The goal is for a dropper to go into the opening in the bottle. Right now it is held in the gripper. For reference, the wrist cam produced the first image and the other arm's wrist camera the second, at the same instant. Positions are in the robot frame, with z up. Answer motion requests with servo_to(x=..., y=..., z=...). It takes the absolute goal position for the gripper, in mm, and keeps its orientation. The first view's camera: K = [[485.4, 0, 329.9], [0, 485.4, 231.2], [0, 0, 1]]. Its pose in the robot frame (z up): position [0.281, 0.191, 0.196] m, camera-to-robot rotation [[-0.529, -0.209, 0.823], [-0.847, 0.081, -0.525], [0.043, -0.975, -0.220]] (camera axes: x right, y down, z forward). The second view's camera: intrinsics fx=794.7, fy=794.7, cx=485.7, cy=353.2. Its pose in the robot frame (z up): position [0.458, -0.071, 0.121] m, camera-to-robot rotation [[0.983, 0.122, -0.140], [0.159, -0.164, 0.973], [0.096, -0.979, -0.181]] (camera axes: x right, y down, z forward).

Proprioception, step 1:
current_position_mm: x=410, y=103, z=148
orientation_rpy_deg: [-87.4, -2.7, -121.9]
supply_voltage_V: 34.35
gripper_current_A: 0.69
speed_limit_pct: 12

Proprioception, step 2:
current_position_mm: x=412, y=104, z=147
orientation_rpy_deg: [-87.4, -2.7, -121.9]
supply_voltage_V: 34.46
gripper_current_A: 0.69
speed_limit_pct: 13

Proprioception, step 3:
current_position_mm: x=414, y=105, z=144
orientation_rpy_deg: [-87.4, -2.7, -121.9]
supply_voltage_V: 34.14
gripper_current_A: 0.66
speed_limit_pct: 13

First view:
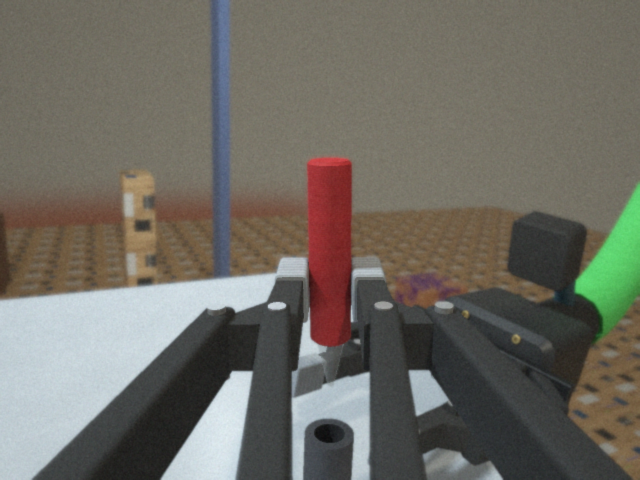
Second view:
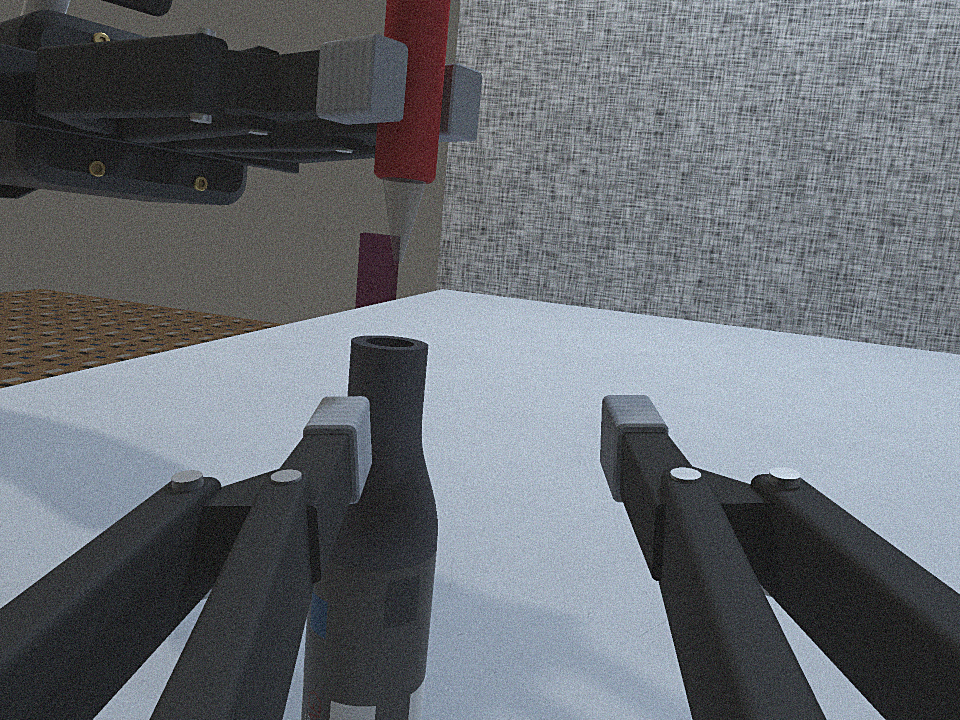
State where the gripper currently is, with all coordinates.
x=414, y=105, z=144
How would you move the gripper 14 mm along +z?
servo_to(x=414, y=105, z=158)
